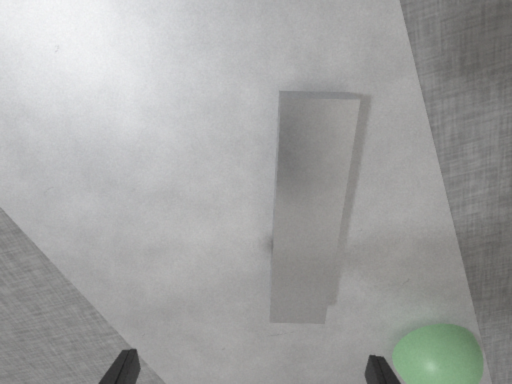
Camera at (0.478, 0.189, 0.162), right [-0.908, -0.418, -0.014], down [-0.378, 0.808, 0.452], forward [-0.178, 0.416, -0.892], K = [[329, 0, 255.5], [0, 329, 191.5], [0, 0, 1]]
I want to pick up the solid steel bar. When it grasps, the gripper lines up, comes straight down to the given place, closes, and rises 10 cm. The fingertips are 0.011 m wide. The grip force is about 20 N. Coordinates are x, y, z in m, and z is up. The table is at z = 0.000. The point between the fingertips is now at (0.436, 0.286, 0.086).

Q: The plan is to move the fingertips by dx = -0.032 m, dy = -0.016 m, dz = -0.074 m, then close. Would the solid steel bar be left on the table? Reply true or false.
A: false
